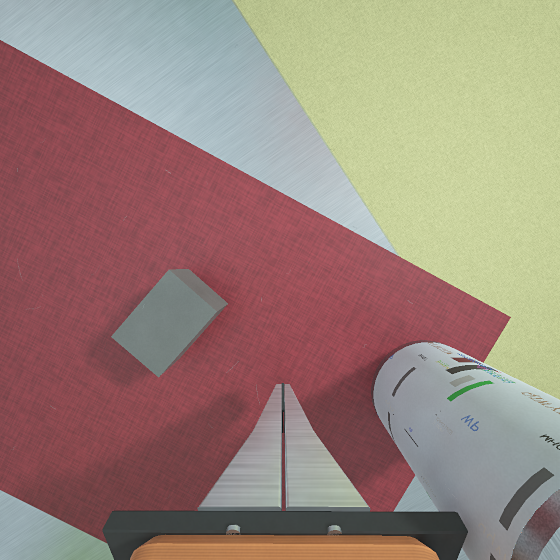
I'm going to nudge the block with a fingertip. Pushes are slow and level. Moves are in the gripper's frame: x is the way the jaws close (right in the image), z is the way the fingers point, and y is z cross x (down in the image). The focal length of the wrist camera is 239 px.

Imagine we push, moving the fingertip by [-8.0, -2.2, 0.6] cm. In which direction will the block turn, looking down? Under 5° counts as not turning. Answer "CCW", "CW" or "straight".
CW

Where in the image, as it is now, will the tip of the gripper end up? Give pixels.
[154, 358]

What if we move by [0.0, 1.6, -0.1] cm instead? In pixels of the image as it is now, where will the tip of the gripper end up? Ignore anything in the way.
[283, 414]

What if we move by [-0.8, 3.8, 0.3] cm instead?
[271, 434]

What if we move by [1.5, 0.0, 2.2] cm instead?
[303, 370]

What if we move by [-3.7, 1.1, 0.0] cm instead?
[226, 407]

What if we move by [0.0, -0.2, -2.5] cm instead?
[283, 426]

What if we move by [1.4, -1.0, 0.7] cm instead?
[305, 373]
